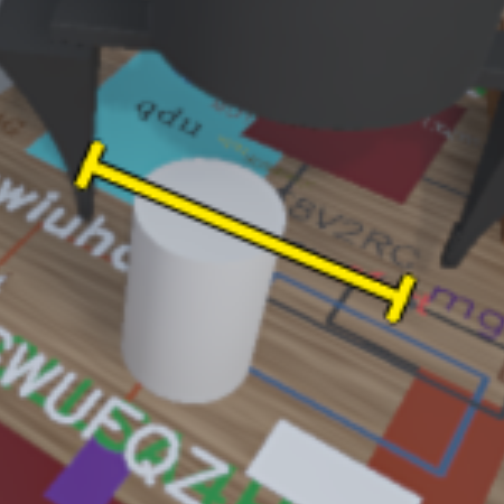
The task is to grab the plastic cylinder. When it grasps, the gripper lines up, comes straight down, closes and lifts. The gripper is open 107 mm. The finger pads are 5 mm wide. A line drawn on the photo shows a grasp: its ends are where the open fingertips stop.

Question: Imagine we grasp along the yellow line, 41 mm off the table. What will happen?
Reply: It slips out as the fingers close.
